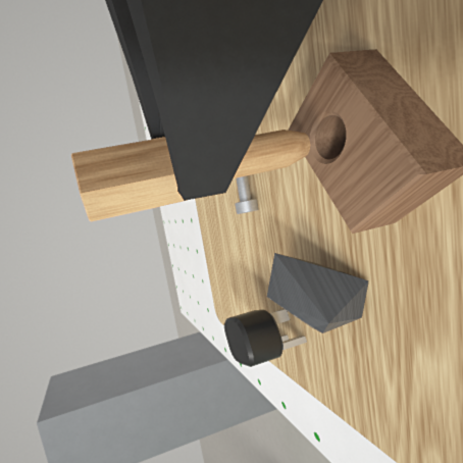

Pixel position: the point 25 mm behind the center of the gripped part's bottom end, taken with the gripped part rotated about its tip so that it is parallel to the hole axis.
[244, 154]

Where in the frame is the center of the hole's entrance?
[326, 138]

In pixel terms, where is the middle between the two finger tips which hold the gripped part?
[188, 175]

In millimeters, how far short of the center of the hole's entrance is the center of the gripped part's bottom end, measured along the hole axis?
11 mm

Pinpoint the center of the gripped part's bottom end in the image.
[302, 145]

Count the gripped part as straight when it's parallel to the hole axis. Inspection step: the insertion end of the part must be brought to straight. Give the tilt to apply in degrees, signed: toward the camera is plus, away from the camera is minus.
-2°

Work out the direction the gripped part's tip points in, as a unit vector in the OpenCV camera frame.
[0.95, -0.24, 0.20]

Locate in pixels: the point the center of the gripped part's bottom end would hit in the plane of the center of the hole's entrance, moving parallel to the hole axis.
[326, 141]

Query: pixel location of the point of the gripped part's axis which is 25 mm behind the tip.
[243, 156]

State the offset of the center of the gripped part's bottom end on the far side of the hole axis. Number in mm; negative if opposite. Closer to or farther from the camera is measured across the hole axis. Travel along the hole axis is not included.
0

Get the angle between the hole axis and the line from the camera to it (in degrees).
49°

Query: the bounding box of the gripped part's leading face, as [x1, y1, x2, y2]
[295, 132, 310, 157]

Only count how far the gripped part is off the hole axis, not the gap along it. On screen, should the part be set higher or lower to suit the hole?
higher

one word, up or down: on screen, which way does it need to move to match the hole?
up

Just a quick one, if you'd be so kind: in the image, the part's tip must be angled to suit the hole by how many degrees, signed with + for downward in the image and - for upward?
+2°
